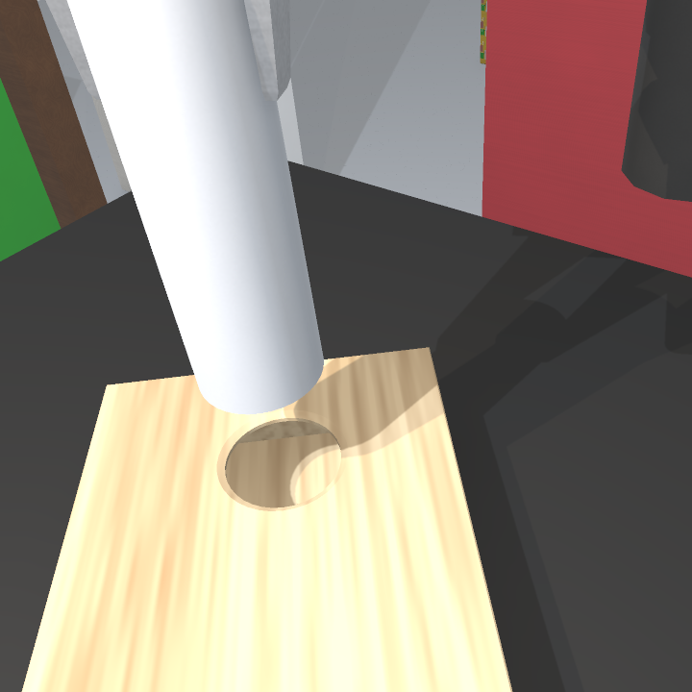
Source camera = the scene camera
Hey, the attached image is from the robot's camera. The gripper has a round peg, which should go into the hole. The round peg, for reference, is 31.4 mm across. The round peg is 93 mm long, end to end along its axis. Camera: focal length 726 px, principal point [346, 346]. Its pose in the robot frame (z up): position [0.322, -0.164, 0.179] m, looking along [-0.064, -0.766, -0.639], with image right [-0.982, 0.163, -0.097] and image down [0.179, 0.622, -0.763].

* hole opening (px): [282, 457]
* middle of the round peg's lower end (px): [261, 368]
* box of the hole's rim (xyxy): [224, 414, 340, 504]
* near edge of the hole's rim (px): [292, 502]
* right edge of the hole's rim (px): [339, 443]
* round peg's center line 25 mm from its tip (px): [239, 286]
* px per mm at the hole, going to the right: 3.7
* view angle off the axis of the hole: 43°
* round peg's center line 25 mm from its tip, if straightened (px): [241, 286]
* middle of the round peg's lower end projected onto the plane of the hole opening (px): [280, 452]

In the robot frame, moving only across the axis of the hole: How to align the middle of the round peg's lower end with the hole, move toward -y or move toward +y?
+y

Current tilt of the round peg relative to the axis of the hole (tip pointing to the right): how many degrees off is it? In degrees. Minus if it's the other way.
1

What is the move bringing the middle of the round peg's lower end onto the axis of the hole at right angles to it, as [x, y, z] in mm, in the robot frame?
[-0.4, 1.8, 0.0]

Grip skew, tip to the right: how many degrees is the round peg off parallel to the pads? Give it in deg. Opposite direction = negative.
2

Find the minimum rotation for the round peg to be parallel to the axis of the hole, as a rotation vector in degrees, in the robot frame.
[0, -1, 0]

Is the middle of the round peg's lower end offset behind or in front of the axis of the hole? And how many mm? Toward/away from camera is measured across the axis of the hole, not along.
1.8 mm behind
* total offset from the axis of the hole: 1.8 mm
